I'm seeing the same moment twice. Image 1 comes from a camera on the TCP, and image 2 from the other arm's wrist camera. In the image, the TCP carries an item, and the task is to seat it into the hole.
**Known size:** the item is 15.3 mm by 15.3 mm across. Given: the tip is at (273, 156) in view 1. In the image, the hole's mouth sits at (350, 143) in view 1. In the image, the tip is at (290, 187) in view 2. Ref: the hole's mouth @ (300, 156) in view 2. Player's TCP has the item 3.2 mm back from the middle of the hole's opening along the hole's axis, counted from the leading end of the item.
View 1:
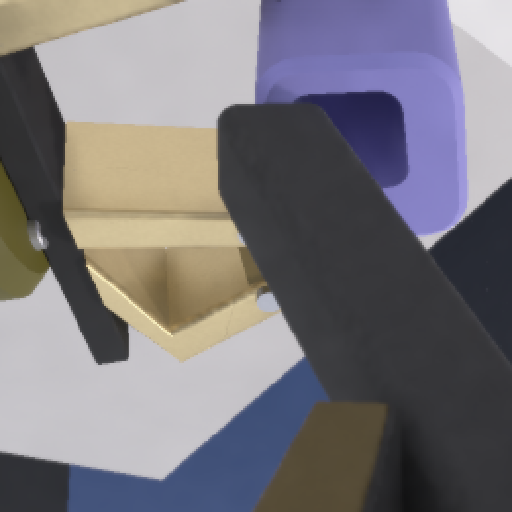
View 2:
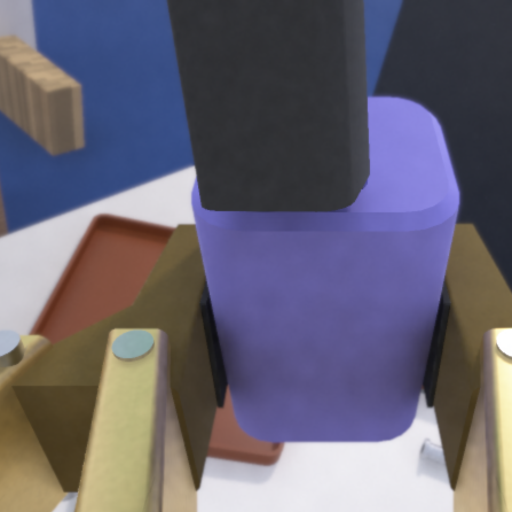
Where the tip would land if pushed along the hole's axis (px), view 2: (291, 211)
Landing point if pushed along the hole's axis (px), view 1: (273, 143)
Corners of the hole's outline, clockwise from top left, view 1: (284, 95), (401, 89), (410, 186), (303, 193)
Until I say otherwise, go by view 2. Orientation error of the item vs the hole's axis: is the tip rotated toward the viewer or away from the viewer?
Toward
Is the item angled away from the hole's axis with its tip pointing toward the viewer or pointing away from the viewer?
Toward
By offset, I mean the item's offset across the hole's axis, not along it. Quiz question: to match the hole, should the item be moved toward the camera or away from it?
Away from it
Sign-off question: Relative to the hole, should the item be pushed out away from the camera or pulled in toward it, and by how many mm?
Out away from the camera, 10.7 mm
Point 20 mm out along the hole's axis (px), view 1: (354, 231)
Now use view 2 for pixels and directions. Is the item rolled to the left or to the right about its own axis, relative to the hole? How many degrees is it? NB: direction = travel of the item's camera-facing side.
12° left
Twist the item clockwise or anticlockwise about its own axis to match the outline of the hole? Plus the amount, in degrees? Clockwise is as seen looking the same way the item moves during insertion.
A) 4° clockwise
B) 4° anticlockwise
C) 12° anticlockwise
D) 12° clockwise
C
